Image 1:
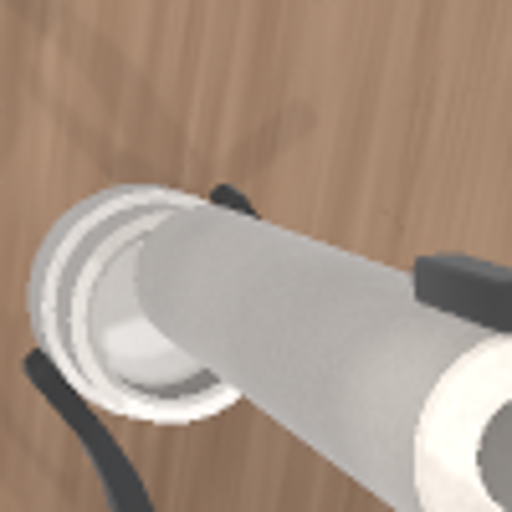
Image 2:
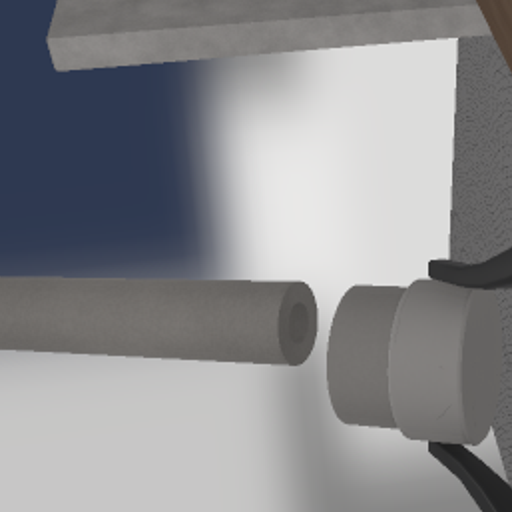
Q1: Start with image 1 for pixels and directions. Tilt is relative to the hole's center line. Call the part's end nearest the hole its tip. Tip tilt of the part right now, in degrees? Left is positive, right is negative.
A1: -2°
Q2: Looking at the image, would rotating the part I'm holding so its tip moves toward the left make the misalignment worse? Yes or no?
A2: No
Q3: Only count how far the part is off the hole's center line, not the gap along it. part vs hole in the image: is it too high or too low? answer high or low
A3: high
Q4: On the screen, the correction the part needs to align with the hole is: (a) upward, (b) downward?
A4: (b) downward
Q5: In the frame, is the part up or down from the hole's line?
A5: It's up from the line in the frame.
